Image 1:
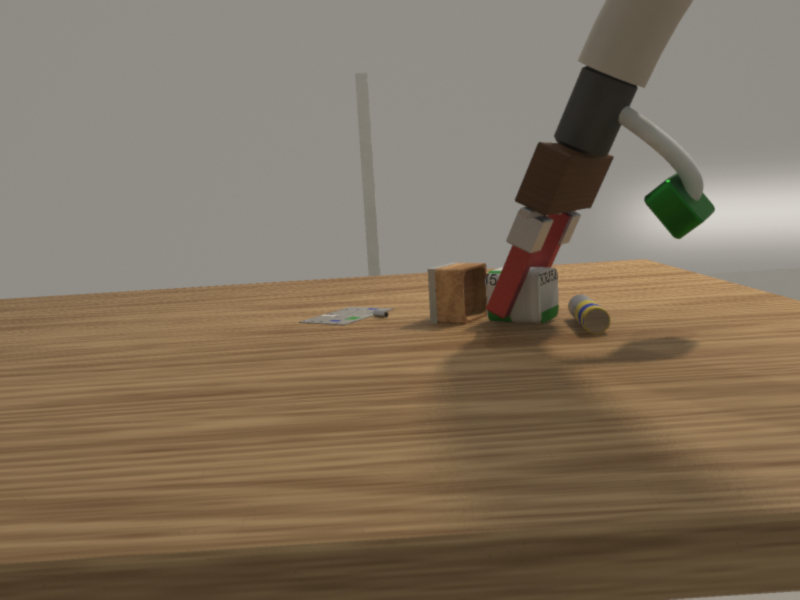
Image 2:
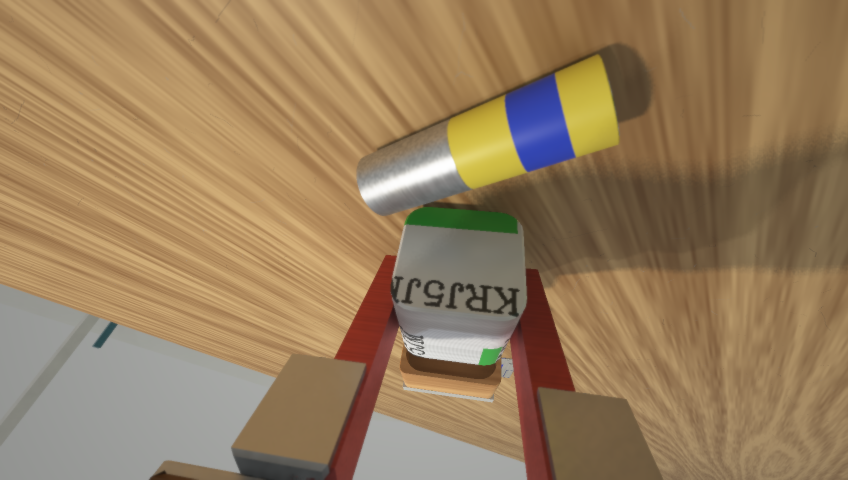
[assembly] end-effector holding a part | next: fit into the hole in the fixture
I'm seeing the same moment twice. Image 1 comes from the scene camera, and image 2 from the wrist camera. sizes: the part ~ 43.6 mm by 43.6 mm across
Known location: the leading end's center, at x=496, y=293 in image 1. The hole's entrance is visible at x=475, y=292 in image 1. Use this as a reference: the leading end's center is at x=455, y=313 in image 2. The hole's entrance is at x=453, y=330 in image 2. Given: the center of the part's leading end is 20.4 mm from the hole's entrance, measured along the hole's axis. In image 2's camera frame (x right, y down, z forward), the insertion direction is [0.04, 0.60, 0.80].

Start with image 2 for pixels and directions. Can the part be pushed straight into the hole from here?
Yes. It's lined up and straight, so guide it straight in.
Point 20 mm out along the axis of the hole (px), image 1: x=496, y=293
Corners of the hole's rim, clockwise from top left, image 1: x=463, y=271, x=485, y=265, x=487, y=313, x=465, y=321
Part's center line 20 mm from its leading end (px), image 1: x=517, y=294
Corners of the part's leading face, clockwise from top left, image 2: x=417, y=270, x=501, y=279, x=500, y=366, x=402, y=353
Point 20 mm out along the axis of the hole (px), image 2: x=454, y=314
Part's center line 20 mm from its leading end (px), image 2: x=456, y=293
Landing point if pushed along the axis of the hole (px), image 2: x=453, y=330
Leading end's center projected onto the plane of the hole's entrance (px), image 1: x=475, y=293
